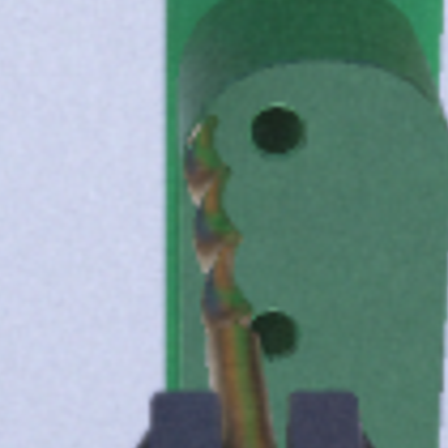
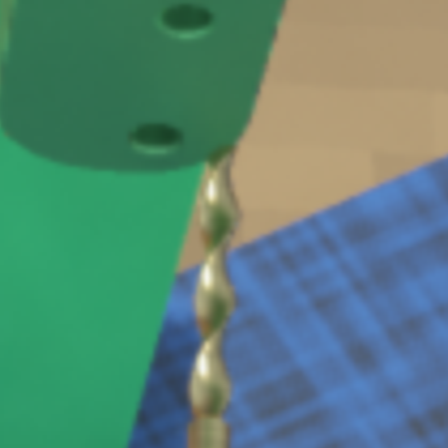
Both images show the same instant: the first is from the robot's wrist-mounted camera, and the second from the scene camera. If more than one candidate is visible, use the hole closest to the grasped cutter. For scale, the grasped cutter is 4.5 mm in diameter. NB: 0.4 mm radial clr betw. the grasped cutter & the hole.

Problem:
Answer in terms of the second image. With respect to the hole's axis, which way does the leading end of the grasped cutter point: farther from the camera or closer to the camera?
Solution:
farther

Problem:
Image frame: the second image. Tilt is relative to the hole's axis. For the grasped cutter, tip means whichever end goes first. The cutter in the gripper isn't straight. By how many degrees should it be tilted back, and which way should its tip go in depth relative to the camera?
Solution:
3.6°, tip toward the camera

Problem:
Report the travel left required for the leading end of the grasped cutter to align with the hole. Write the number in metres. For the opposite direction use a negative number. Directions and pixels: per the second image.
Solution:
0.0073

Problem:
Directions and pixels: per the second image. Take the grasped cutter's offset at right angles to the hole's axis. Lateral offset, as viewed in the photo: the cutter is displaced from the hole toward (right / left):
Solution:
Right

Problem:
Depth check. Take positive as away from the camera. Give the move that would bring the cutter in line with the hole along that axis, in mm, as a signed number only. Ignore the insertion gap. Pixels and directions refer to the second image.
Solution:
-1.5

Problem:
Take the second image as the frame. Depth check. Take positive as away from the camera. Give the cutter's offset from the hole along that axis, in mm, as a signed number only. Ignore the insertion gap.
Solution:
+1.5

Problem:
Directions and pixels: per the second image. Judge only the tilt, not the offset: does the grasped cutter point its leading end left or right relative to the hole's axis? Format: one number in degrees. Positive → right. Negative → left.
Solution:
2.0

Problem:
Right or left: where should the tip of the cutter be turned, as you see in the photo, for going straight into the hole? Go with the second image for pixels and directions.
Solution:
left
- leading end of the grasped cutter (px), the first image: (203, 132)
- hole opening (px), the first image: (277, 132)
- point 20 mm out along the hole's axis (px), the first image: (291, 230)
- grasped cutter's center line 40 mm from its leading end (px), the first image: (237, 379)
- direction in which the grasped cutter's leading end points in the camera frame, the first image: [-0.06, -0.39, 0.92]
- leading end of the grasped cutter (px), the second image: (222, 153)
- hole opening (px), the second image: (155, 138)
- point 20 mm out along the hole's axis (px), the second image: (153, 294)
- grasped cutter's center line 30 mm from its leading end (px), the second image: (212, 382)
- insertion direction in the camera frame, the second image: [0.12, -0.82, 0.56]
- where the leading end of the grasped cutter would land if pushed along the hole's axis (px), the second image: (222, 146)
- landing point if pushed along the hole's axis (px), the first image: (203, 128)
